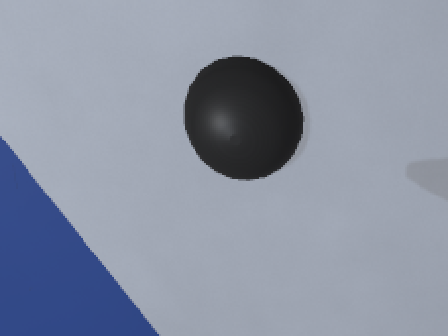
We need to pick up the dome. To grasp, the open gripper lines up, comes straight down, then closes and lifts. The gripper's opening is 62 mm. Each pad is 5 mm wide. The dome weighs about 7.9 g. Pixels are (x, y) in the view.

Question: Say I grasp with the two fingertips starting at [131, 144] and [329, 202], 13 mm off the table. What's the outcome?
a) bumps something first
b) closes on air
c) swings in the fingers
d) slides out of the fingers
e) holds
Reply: d
